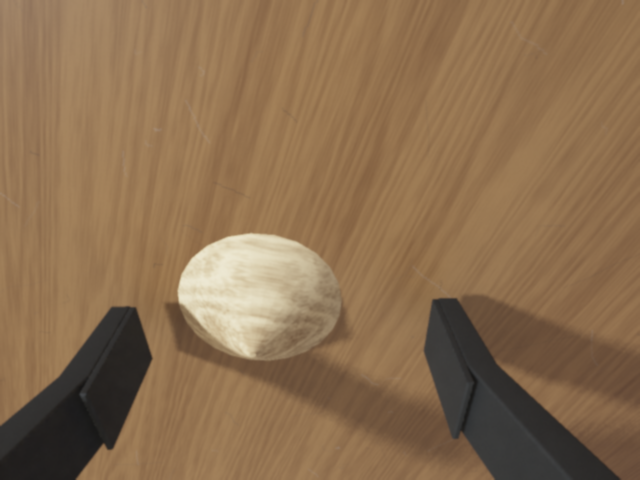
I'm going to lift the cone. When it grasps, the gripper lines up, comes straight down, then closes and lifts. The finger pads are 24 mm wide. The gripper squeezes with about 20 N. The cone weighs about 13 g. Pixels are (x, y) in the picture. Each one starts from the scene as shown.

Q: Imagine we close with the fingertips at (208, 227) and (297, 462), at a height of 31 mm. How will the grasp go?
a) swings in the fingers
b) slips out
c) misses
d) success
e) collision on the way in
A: c

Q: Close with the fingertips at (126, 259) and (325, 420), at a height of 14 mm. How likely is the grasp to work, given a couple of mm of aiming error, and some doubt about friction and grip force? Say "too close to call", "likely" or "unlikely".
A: unlikely
